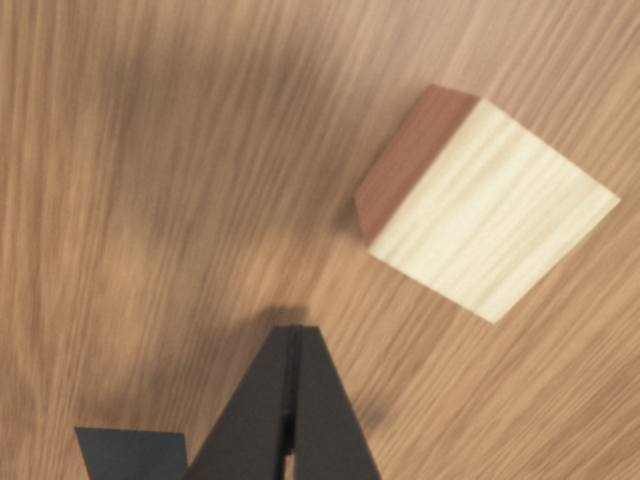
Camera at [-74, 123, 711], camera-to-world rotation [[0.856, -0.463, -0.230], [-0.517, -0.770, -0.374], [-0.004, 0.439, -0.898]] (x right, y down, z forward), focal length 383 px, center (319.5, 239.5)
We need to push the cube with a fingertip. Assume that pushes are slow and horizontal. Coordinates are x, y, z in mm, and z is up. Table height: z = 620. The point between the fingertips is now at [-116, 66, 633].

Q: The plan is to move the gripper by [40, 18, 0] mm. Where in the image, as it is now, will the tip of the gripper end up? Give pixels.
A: [405, 220]

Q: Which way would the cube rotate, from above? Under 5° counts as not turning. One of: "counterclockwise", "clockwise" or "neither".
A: clockwise
